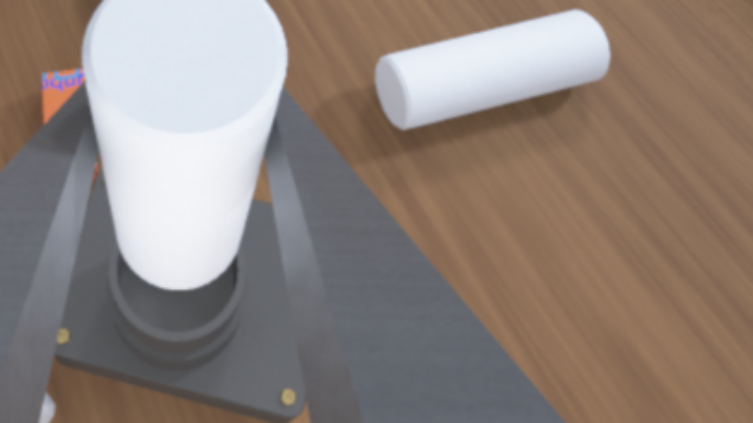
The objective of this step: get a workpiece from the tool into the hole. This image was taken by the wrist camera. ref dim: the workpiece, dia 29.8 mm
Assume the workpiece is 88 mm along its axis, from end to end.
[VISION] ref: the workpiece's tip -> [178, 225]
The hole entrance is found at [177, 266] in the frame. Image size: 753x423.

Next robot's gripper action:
It's lined up and straight, so slide it straight in.
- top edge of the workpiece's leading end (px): [179, 170]
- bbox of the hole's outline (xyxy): [117, 207, 237, 331]

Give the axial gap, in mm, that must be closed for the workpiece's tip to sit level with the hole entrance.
Hard to tell from nearly end-on: about 26 to 51 mm. A look from the side would settle it.
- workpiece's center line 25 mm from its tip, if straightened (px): [179, 189]
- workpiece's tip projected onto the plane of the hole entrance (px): [178, 272]
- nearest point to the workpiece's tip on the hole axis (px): [178, 219]
